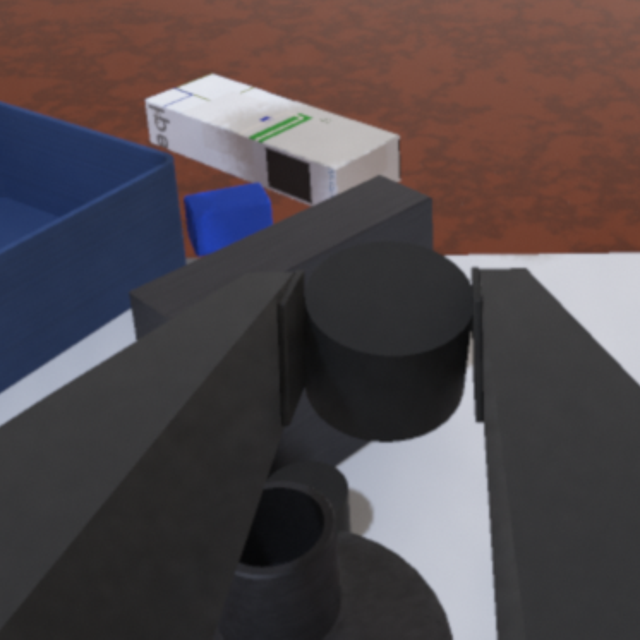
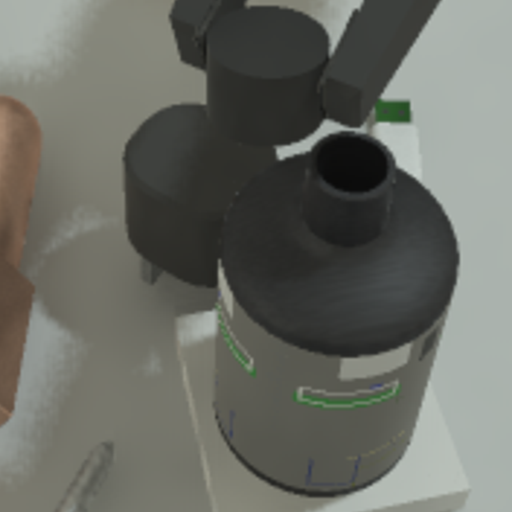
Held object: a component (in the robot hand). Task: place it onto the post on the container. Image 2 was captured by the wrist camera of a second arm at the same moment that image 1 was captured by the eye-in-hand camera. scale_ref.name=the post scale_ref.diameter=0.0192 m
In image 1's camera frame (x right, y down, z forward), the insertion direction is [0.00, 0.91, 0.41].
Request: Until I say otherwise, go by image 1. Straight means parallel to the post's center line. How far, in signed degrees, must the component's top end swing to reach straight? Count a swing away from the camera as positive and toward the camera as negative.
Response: +8°

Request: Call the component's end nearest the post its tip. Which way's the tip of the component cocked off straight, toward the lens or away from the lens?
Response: Away

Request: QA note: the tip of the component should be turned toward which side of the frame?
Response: Right

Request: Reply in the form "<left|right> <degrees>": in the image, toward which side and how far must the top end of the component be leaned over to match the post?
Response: left 3

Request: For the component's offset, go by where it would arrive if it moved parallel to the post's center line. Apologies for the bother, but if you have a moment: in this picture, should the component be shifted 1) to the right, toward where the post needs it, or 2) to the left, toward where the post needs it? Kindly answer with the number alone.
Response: 2

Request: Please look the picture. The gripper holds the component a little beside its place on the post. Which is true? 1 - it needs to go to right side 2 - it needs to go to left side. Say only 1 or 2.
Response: 2

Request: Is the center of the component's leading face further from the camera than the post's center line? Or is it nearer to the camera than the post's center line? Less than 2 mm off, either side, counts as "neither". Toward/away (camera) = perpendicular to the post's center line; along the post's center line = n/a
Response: further

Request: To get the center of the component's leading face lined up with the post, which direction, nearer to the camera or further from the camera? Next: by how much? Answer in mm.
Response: nearer, 7.6 mm
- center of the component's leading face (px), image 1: (385, 380)
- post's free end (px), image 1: (271, 525)
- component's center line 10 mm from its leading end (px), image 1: (388, 331)
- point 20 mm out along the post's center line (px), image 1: (261, 419)
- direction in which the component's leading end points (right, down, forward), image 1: [-0.08, 0.84, 0.53]
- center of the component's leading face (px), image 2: (265, 109)
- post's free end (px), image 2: (352, 163)
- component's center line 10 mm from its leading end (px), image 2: (267, 69)
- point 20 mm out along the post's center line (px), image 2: (362, 101)
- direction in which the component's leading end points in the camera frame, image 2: [-0.01, 0.82, 0.57]
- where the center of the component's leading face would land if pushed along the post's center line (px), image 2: (260, 168)
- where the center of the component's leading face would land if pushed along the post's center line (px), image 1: (388, 476)
